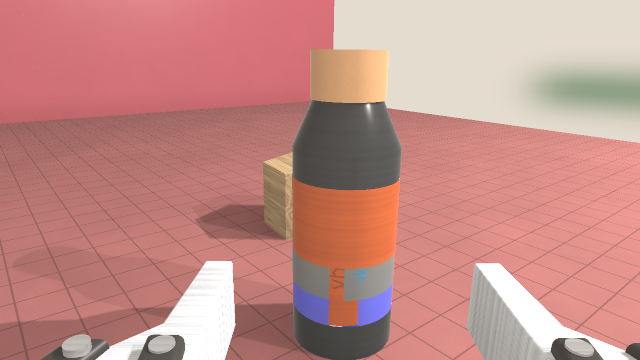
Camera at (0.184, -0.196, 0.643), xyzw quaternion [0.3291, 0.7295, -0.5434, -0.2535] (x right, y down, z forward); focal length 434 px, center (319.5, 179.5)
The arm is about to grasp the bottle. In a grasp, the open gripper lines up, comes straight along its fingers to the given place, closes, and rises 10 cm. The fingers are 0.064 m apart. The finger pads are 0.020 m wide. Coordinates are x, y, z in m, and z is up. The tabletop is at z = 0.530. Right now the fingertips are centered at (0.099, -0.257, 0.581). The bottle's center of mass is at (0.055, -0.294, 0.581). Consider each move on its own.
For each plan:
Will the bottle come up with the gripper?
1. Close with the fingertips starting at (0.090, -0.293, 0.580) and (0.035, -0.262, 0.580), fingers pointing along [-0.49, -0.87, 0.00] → No
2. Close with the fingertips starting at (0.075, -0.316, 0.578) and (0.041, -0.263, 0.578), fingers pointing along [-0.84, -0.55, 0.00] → Yes
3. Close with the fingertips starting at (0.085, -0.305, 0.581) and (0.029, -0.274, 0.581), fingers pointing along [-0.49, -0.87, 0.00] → Yes
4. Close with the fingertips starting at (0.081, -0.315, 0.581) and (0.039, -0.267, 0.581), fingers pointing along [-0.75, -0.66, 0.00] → Yes
